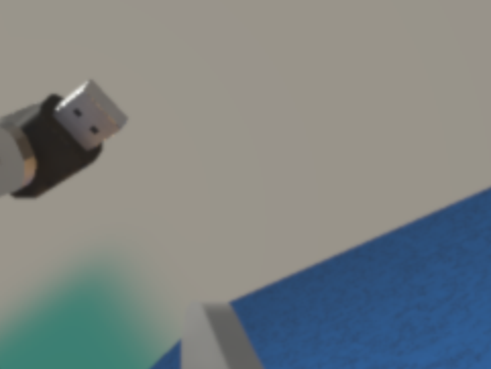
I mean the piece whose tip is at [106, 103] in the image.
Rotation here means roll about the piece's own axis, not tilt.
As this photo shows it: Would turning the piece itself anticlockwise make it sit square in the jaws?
no
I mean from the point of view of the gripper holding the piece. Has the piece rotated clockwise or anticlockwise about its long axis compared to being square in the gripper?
clockwise
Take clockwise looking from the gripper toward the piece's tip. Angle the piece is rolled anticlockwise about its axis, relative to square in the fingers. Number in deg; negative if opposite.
-20
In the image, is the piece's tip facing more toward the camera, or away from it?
toward
